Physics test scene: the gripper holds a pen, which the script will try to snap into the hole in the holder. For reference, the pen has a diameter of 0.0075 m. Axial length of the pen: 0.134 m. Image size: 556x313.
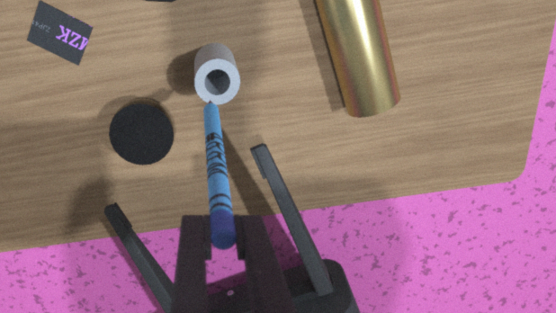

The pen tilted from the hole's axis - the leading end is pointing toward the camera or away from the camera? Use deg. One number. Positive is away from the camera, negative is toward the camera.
0
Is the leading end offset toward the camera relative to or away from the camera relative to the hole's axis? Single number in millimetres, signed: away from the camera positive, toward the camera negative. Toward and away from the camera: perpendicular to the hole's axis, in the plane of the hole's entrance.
+6.5
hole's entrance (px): (217, 82)
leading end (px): (210, 101)
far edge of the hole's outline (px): (218, 95)
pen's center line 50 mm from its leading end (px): (213, 136)
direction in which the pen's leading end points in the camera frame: [0.00, -0.52, 0.85]
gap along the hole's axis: 9.1 mm
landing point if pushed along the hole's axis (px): (209, 95)
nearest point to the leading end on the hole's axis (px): (218, 87)
